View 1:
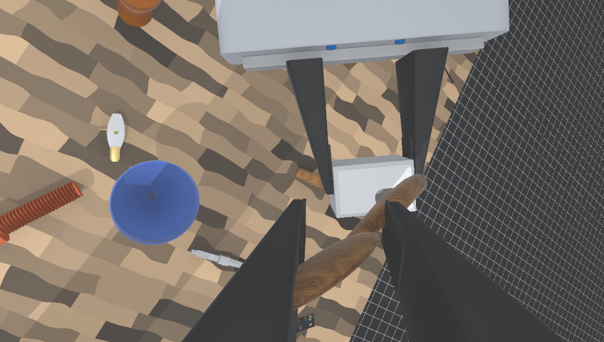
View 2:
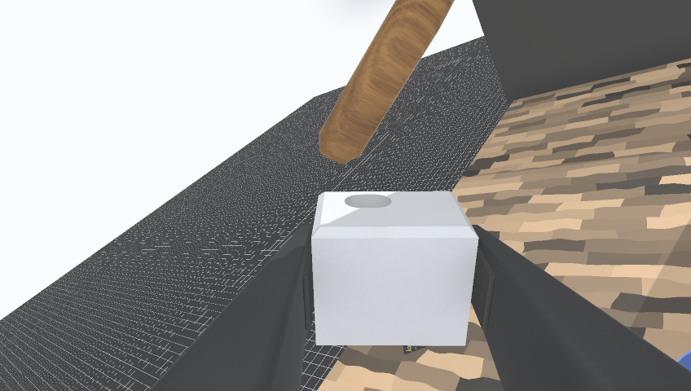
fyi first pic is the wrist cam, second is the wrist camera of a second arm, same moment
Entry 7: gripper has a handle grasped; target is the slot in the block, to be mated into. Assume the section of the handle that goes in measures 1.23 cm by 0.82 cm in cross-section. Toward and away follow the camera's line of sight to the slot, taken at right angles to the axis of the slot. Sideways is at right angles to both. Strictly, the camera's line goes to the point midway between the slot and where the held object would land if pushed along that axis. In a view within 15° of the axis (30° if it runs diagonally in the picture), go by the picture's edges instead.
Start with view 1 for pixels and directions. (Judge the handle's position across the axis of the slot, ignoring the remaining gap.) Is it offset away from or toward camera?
Away
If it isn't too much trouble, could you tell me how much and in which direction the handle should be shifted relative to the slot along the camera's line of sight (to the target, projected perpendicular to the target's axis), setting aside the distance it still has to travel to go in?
2.4 mm toward the camera
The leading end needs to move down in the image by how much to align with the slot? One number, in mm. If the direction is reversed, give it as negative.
13.0
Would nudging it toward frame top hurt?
Yes
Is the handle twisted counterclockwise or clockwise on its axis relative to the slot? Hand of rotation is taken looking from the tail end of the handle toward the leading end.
Counterclockwise
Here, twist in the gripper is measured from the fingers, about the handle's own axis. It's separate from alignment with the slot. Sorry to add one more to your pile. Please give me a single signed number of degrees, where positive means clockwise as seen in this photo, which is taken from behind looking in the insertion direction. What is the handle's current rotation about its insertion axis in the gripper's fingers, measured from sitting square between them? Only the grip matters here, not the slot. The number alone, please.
-32.8
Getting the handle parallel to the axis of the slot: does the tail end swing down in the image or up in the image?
Up
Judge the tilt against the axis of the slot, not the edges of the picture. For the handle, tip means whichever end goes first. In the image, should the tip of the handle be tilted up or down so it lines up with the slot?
down
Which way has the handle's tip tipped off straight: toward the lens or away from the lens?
Away from the lens, by 25.0°.
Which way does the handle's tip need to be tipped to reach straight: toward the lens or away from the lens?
Toward the lens, by 25.0°.
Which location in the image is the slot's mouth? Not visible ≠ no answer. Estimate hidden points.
(388, 197)
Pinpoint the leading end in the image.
(416, 182)
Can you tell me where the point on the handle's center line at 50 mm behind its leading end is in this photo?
(383, 213)
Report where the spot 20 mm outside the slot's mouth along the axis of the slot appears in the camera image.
(399, 205)
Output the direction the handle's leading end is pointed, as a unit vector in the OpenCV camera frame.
[0.49, -0.17, 0.85]
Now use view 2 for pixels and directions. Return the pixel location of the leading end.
(331, 157)
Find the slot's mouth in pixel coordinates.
(368, 200)
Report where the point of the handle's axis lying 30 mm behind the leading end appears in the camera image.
(397, 49)
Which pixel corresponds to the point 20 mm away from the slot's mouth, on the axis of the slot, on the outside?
(368, 132)
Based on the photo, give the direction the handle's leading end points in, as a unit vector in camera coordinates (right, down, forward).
[-0.51, 0.81, 0.30]
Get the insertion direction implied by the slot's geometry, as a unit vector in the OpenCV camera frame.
[0.01, 0.92, 0.38]
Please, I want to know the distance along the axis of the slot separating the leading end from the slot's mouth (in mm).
16.2 mm
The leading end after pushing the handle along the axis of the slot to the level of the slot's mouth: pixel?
(333, 215)
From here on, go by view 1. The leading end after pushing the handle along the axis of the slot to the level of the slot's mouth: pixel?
(405, 177)
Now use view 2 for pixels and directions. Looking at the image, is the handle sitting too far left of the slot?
Yes
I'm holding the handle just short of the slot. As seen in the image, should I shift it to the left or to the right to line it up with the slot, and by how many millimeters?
To the right, 9.5 mm
